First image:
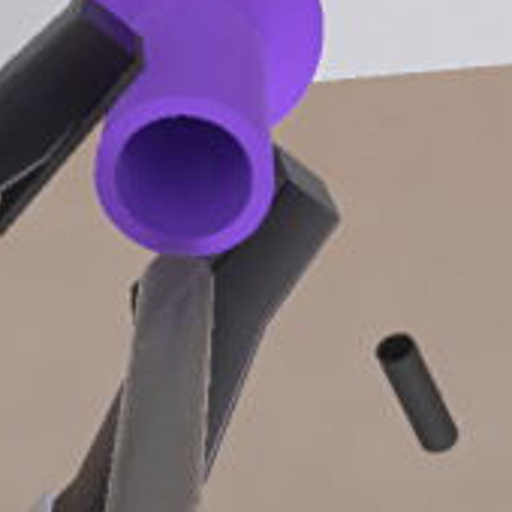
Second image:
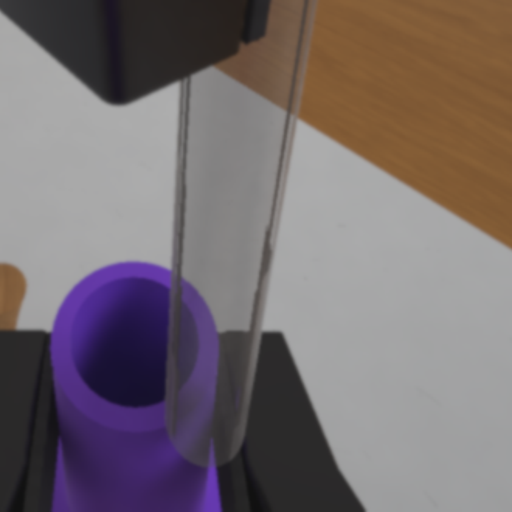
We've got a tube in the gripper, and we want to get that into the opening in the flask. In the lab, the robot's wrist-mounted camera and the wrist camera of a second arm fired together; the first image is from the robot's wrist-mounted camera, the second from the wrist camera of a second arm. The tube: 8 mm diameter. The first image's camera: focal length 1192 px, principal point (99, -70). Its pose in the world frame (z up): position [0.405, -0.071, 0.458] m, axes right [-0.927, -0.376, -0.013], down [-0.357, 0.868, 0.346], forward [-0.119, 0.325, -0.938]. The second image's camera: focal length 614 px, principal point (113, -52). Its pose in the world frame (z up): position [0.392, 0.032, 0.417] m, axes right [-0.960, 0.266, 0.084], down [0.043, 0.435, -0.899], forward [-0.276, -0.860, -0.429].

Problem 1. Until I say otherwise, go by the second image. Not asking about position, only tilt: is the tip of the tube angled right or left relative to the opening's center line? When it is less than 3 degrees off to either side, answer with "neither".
neither
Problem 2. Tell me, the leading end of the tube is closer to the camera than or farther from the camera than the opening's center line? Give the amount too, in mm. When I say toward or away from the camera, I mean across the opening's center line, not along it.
8.6 mm closer
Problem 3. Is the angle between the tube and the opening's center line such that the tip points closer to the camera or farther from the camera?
Farther
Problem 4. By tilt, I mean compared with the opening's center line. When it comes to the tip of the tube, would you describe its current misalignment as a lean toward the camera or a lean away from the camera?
Away
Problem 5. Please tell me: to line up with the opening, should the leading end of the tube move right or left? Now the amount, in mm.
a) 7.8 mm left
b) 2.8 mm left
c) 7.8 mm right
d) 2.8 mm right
a
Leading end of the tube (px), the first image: (177, 280)
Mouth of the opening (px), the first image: (183, 178)
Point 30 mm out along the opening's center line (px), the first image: (170, 354)
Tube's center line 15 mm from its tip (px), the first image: (167, 373)
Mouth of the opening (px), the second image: (134, 336)
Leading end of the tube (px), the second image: (204, 419)
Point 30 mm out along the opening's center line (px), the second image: (132, 140)
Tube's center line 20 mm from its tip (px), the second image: (217, 298)
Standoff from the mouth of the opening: 1.7 mm
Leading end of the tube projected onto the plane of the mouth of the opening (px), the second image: (203, 428)
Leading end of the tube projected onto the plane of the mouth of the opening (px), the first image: (177, 272)
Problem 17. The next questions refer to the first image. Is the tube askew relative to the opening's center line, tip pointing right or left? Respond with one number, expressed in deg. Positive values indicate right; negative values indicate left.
1.0
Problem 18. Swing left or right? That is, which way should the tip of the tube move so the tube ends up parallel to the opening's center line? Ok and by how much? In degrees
1.0 degrees left
